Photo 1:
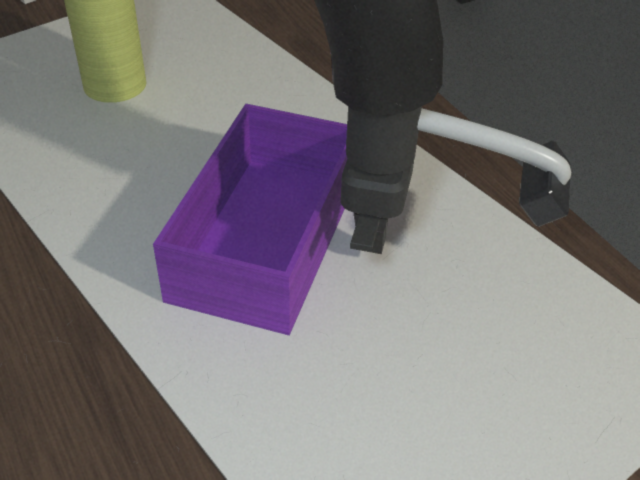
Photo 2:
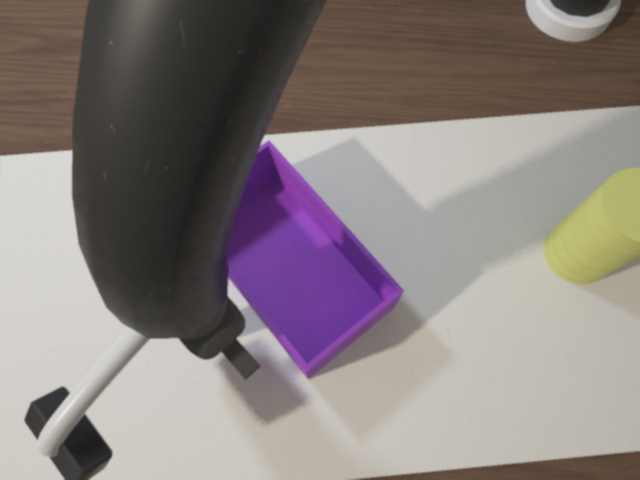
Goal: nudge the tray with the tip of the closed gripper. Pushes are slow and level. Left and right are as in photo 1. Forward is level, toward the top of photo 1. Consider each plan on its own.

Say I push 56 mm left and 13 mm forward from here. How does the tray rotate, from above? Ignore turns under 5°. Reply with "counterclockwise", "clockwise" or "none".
none

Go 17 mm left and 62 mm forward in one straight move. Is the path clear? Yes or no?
No

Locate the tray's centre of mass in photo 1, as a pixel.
[266, 217]

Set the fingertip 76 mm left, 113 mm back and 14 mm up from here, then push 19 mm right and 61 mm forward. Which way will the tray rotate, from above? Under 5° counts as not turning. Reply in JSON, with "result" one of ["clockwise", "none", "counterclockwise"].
{"result": "counterclockwise"}

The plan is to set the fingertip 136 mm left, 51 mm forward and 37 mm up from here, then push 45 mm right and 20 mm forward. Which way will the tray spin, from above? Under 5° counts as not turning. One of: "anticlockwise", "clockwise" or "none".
clockwise

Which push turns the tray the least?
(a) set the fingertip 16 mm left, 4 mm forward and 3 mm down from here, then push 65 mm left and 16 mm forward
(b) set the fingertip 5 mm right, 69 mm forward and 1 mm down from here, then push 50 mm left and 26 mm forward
(a)

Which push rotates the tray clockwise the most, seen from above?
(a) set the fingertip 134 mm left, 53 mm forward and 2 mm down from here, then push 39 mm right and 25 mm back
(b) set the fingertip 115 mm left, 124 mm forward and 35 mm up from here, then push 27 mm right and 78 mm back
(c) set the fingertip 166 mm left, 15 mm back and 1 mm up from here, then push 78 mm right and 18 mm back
(b)

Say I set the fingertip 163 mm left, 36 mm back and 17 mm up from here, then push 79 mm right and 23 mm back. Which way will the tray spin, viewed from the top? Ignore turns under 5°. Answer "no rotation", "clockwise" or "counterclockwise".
counterclockwise

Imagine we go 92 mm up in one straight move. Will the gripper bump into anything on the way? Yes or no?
No

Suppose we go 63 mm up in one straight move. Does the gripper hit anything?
No.

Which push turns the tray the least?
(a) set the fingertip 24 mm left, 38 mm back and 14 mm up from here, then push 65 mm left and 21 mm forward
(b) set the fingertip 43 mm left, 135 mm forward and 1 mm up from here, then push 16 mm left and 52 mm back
(b)
